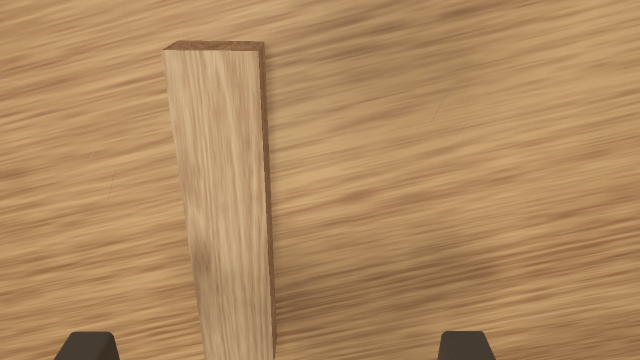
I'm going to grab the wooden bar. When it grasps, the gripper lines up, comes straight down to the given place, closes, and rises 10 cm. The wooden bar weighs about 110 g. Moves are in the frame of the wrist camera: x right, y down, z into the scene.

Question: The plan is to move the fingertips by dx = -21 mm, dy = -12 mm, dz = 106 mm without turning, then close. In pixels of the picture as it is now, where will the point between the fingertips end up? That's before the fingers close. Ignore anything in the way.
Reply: (257, 250)

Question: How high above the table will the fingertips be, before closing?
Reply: 18 mm

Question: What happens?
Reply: It's held firmly, and lifts cleanly.
